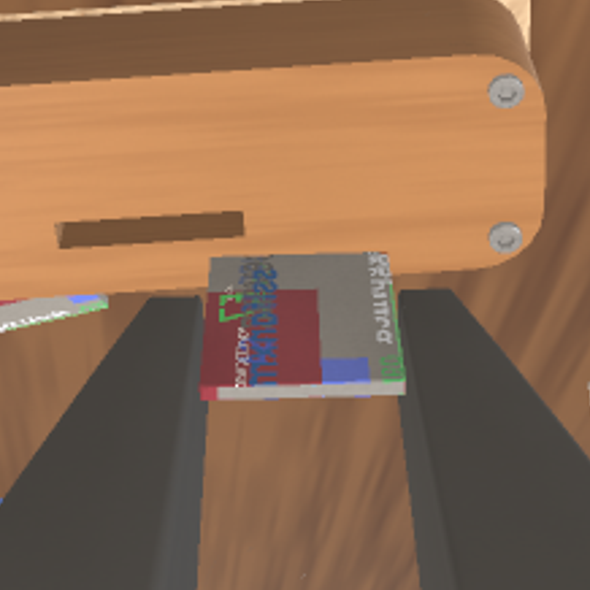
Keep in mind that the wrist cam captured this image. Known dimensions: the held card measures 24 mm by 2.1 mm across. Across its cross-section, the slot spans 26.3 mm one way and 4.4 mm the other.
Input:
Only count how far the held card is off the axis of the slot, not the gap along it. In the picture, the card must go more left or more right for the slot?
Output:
More left
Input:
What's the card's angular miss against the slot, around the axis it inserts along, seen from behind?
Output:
2 degrees clockwise
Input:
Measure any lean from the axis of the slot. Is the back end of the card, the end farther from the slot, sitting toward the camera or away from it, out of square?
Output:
Toward the camera
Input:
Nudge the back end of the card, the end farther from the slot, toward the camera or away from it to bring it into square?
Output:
Away from it
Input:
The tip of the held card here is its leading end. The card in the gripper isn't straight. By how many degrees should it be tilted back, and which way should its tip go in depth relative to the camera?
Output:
7°, tip toward the camera
